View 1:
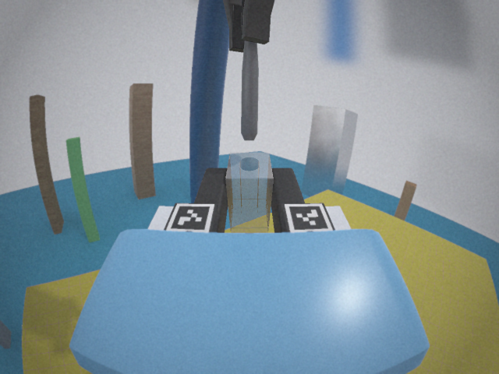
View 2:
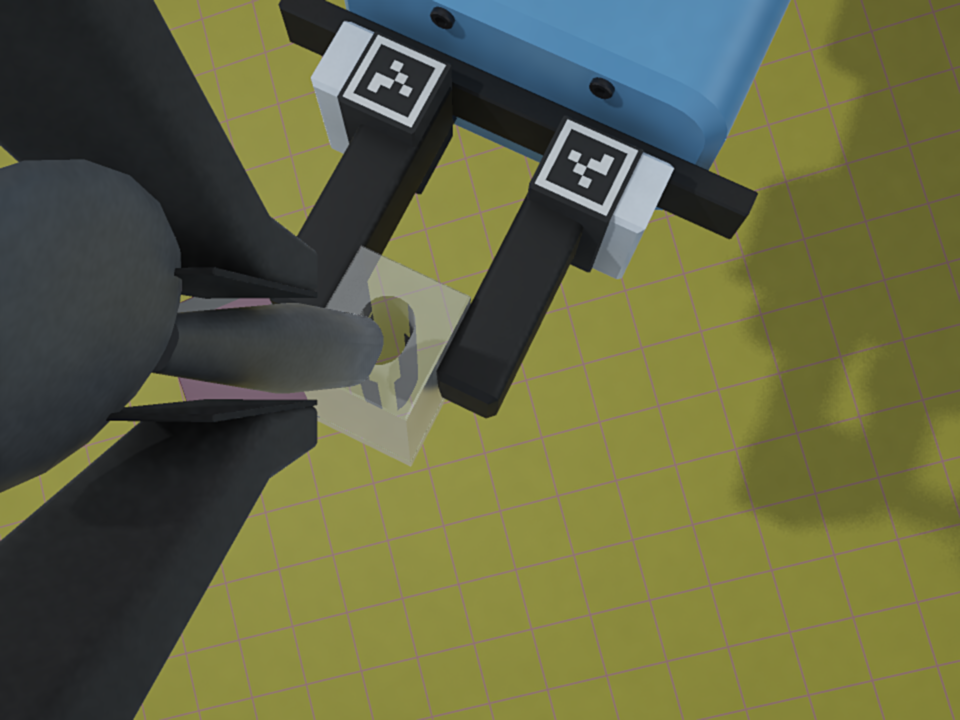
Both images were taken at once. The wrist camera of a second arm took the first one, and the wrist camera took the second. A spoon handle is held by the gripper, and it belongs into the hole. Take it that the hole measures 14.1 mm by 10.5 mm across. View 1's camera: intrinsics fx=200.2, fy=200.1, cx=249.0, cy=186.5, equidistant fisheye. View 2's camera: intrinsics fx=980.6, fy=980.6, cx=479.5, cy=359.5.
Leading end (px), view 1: (249, 140)
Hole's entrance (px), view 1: (249, 163)
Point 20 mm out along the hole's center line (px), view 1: (249, 129)
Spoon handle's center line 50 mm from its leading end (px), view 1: (250, 52)
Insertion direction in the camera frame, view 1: [0.00, 0.79, 0.62]
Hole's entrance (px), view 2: (382, 329)
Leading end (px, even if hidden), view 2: (358, 351)
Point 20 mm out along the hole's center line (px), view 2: (377, 290)
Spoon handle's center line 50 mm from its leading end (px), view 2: (260, 347)
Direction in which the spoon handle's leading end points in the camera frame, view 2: [0.12, 0.00, 0.99]
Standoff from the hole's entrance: 10.2 mm
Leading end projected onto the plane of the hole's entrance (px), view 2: (362, 368)
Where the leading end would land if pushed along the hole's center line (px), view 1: (249, 156)
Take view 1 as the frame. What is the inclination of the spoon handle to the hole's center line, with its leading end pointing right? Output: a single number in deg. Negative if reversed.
-1
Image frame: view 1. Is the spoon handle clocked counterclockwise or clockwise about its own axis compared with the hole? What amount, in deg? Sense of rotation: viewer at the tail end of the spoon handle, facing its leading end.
Clockwise, 1°
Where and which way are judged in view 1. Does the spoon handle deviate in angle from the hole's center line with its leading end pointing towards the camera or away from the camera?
Towards
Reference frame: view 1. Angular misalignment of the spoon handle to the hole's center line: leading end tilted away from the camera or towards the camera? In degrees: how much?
Towards, 20°
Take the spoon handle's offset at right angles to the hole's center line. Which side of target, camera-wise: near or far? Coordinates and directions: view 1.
Far.
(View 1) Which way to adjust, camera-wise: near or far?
Near.
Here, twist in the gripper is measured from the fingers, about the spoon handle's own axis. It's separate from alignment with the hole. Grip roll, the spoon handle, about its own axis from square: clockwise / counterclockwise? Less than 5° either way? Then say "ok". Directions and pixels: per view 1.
Clockwise
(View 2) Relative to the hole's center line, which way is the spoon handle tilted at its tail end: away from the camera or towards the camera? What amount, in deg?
Towards, 16°
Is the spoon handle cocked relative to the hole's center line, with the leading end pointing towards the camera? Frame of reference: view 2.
No
